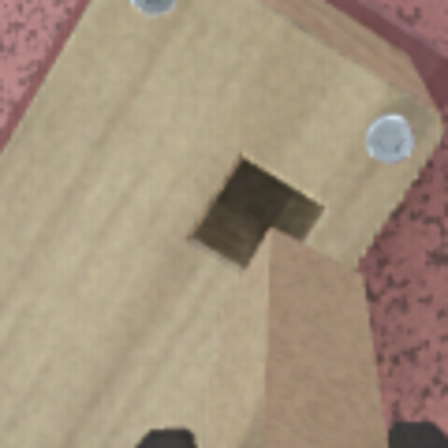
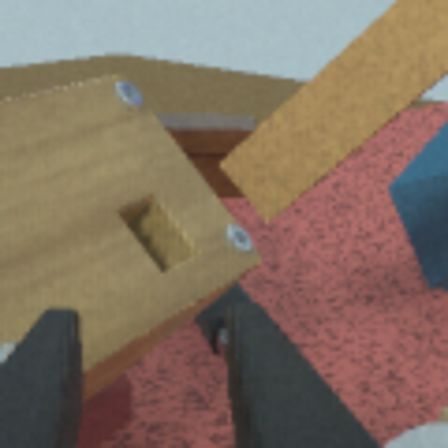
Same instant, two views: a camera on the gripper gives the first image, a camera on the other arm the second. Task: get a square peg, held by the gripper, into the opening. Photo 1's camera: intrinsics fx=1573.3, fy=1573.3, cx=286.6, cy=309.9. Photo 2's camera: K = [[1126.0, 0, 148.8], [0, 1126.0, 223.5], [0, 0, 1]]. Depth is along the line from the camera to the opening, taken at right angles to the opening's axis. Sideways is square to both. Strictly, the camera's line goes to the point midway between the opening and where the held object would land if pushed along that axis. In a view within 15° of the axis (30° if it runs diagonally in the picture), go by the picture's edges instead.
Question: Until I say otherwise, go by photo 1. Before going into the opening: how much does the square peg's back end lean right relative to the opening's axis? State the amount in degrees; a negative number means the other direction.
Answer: -1
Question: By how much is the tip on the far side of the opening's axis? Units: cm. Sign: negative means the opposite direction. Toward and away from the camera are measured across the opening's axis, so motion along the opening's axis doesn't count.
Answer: 0.27
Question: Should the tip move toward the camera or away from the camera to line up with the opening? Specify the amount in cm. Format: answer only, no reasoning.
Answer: toward, 0.27 cm
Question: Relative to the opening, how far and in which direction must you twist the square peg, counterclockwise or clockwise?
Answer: Twist it 4° clockwise.
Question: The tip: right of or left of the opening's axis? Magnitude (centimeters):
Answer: right, 0.36 cm
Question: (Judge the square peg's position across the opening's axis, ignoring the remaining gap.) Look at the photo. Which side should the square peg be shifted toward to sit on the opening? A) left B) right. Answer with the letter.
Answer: A
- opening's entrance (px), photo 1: (258, 223)
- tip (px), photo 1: (291, 294)
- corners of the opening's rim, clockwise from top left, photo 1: (242, 157), (326, 208), (274, 288), (191, 238)
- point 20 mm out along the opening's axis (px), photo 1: (258, 272)
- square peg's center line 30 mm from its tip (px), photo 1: (292, 399)
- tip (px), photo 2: (258, 183)
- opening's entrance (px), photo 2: (159, 232)
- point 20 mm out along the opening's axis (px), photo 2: (241, 160)
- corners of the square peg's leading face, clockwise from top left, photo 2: (218, 164), (249, 146), (296, 201), (267, 222)
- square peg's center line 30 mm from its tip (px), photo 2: (401, 57)
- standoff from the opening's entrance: 2.00 cm
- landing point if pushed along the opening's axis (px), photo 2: (175, 254)
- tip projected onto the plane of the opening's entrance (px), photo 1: (288, 244)
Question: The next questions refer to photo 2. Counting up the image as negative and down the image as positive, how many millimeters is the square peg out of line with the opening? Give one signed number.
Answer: +4.4 mm
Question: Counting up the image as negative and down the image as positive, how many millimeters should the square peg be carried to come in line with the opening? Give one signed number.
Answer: -4.4 mm
